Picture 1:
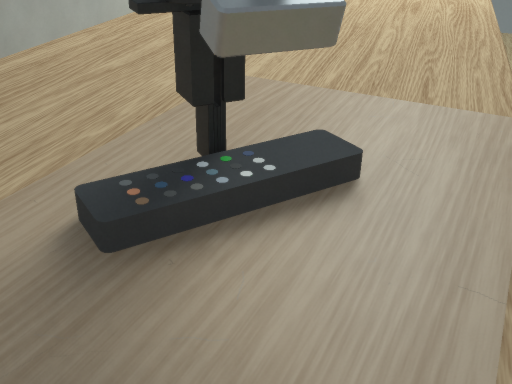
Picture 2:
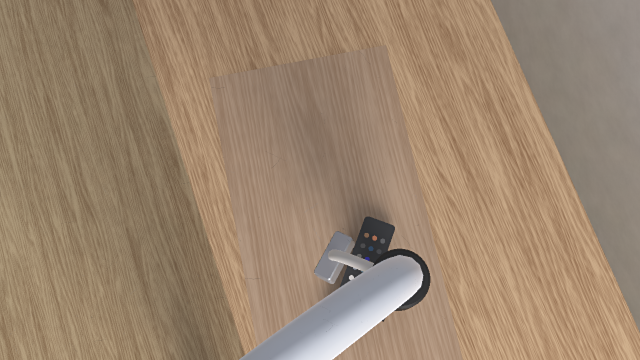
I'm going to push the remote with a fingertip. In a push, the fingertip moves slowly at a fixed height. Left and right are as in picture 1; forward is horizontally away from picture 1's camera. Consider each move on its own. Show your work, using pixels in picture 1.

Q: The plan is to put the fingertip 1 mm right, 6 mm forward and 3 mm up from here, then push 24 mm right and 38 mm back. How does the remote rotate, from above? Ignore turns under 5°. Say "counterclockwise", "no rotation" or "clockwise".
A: Center of mass: (230, 181)
Path: (213, 147) to (248, 173)
Looking along the push, its line passes 13 mm left of the center of mass.
Pushing on the left turns it clockwise.
Answer: clockwise

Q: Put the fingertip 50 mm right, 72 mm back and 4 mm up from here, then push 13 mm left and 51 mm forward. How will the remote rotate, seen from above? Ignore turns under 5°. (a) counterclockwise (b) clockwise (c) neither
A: Center of mass: (230, 181)
Path: (294, 206) to (268, 165)
Looking along the push, its line passes 27 mm right of the center of mass.
Pushing on the right turns it counterclockwise.
Answer: a
